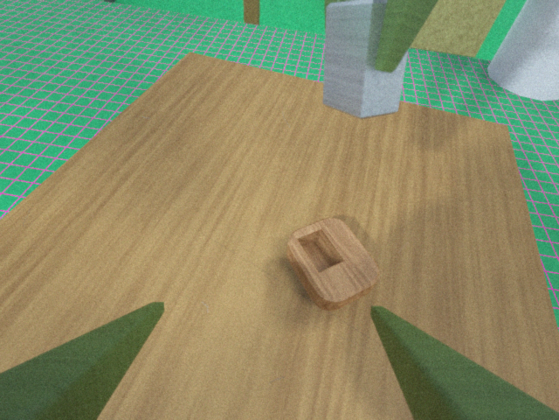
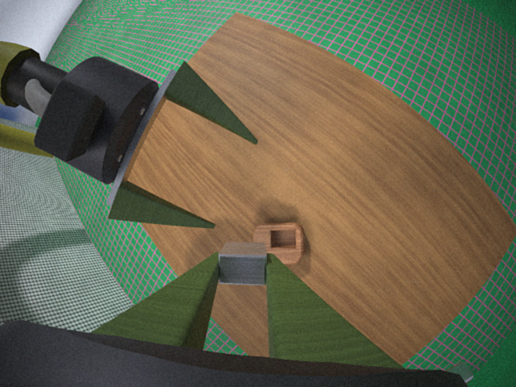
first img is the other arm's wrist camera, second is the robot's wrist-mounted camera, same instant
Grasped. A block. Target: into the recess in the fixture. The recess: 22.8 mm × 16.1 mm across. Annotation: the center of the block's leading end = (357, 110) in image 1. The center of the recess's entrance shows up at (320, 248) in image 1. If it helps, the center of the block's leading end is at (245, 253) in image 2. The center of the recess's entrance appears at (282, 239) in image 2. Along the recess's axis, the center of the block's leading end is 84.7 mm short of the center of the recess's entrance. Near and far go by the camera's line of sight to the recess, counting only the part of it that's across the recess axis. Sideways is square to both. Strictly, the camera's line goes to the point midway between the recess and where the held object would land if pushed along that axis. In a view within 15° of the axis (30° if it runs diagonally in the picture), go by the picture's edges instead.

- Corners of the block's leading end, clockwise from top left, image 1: (326, 106), (355, 102), (393, 113), (360, 119)
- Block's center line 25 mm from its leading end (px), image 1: (367, 15)
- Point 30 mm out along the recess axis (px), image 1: (331, 214)
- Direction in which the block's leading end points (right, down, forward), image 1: [0.03, 0.84, 0.55]
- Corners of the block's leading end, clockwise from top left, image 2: (228, 242), (263, 243), (262, 264), (228, 263)
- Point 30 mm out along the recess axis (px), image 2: (273, 244)
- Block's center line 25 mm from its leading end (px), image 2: (242, 268)
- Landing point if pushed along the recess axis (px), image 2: (282, 236)
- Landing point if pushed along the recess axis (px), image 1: (316, 250)
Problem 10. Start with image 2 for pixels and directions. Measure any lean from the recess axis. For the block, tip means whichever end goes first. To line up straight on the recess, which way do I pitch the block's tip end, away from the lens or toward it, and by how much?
Toward the lens, 16°
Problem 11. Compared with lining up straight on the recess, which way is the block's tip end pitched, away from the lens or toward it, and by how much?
Away from the lens, 16°
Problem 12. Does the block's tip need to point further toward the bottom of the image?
Yes
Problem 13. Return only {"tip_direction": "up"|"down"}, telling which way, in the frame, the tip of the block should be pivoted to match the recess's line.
{"tip_direction": "down"}
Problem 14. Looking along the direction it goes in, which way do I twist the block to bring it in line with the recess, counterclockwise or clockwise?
Twist it 3° counterclockwise.
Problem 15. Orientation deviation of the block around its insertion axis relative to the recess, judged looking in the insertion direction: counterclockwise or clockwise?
clockwise
